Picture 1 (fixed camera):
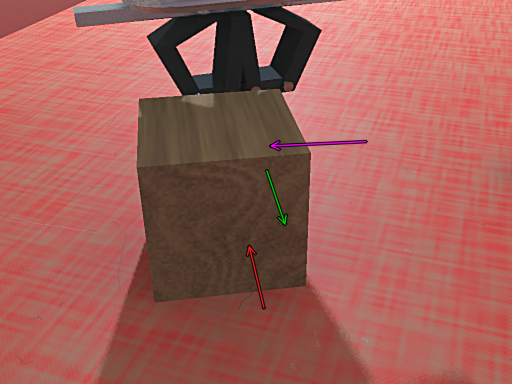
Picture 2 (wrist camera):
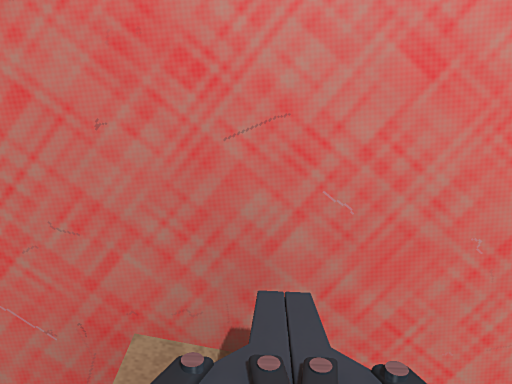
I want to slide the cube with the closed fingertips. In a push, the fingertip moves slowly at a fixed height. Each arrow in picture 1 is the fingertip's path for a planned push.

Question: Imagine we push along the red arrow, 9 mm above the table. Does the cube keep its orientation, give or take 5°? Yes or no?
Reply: No

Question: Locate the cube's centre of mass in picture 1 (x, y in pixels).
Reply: [220, 190]
